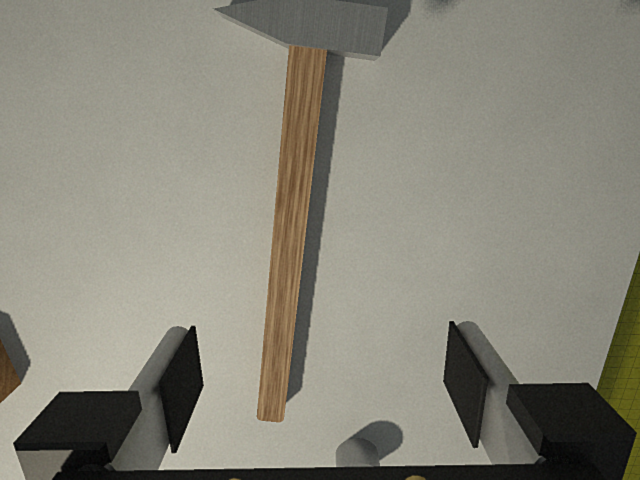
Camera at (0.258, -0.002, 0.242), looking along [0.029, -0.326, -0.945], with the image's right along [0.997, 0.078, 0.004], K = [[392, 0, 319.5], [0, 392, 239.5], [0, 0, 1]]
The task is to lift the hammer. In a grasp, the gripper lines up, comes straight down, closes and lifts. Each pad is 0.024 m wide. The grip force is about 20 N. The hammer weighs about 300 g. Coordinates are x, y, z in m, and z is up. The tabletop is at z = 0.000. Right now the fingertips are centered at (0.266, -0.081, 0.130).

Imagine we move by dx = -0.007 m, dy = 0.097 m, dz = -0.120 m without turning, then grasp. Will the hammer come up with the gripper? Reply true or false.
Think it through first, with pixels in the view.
Open fingertips: (246, 68) and (398, 66)
Their height above the table: 0.010 m
Way in: clear.
The fingers overlap it by 0.012 m from their tips.
Width at the pads: 0.052 m
Once gripped, the pads press on it about 10° from head-on.
Weight: about 300 g
Center of mass: (310, 71), 0.009 m horizontally from the middle of where it's gripped
The pads can hold that.
Answer: true
